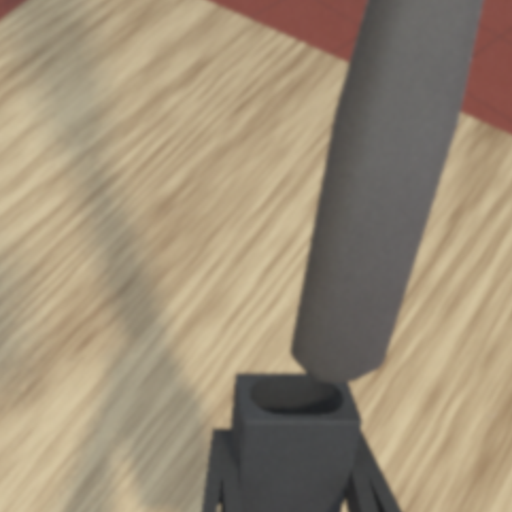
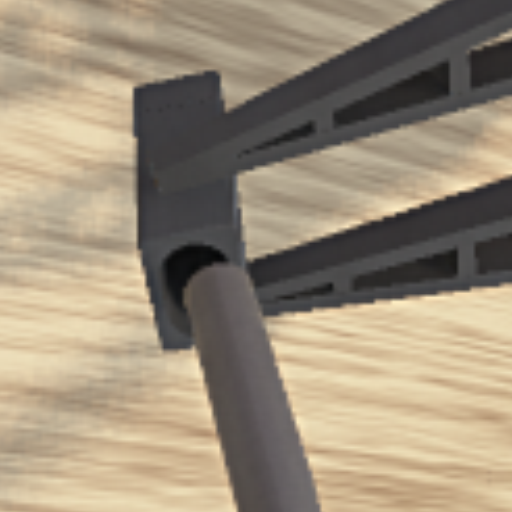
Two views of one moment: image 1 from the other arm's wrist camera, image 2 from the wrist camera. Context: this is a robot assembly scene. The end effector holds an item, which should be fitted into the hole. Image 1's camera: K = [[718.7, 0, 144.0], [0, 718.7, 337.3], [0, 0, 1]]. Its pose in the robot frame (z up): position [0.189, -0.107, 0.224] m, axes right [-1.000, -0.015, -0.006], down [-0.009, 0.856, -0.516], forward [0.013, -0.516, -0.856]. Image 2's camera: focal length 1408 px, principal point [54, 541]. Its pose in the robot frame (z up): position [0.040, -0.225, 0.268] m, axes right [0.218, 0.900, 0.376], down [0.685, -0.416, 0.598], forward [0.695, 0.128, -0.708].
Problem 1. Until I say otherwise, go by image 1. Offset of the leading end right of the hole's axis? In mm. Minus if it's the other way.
5.4
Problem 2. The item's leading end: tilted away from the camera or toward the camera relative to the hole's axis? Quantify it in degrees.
Away, 6 deg
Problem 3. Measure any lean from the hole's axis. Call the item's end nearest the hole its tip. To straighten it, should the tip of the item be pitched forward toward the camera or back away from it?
The tip should be pitched forward toward the camera.
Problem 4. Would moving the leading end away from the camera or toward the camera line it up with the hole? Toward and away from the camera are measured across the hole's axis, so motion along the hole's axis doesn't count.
Away
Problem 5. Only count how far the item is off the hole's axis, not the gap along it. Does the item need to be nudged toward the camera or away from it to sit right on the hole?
Away from it
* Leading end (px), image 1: [332, 370]
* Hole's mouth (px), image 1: [296, 395]
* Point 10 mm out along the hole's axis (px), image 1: [303, 350]
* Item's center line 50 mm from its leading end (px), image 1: [405, 77]
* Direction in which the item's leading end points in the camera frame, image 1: [-0.01, 0.76, 0.65]
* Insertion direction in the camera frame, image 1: [0.00, 0.82, 0.57]
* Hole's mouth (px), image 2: [198, 292]
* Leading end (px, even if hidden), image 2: [217, 295]
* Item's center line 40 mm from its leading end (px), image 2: [270, 483]
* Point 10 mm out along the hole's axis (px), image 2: [201, 333]
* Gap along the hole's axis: 8.1 mm
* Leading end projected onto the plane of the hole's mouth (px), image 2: [214, 261]
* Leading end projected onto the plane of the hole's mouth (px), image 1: [326, 406]
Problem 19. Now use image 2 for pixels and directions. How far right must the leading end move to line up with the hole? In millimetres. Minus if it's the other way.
-2.7
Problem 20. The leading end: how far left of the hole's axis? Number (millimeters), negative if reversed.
-2.7
